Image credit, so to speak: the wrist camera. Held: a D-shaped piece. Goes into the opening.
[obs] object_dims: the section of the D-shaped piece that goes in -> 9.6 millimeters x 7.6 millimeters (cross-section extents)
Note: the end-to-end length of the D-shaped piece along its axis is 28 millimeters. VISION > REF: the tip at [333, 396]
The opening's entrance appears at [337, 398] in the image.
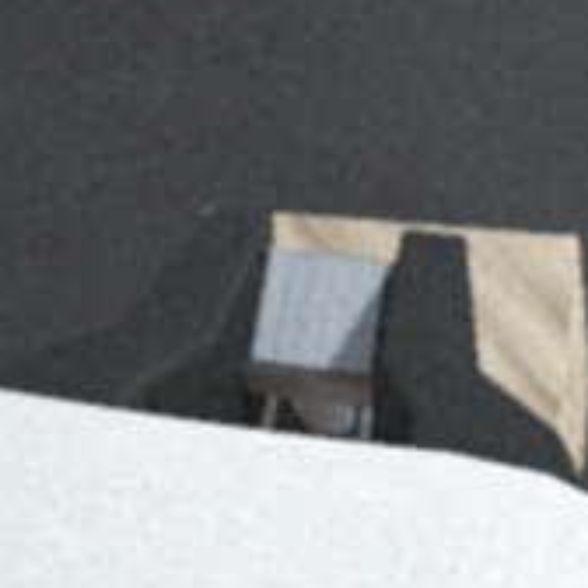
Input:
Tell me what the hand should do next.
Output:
Tilt the D-shaped piece's back end 11 deg left and 8 deg down in the image, pivoting on its tip. Twist it 2 deg clockwise, as seen from its back end. Then slide it straight in.
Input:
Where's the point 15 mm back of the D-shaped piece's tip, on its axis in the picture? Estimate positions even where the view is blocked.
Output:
[326, 354]
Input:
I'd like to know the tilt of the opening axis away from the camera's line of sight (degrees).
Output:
17 deg
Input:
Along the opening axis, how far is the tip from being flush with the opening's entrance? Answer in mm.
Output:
2.0 mm
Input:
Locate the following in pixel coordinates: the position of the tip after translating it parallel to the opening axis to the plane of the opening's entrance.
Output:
[337, 399]
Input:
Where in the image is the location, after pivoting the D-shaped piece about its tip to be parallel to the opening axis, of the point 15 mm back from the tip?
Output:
[299, 372]
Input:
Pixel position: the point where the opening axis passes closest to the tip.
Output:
[333, 395]
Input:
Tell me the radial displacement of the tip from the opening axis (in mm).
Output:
0.2 mm
